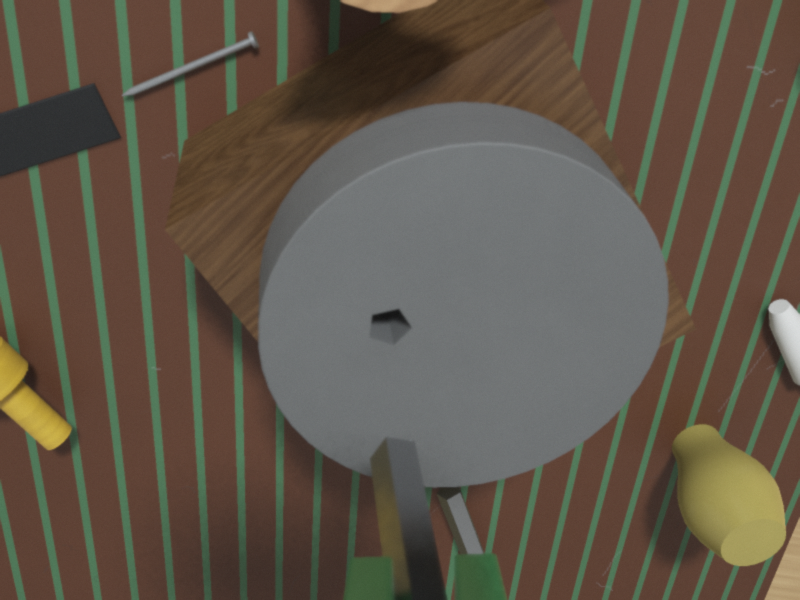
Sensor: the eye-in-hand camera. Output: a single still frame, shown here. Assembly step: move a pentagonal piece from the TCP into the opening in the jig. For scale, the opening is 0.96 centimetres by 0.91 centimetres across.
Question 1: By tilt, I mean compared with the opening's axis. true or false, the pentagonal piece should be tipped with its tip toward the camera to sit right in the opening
true
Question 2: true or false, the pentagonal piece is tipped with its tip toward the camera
false
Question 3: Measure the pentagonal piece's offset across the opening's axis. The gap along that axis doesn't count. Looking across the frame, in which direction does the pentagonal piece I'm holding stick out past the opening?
To the left.
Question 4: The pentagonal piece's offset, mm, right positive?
-3.2 mm
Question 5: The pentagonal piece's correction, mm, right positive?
3.2 mm
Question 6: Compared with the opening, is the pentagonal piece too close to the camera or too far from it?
Too far
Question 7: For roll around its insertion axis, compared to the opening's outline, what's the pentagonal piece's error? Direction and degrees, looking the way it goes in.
Clockwise 27°
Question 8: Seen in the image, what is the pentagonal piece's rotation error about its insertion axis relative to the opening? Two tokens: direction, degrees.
clockwise 27
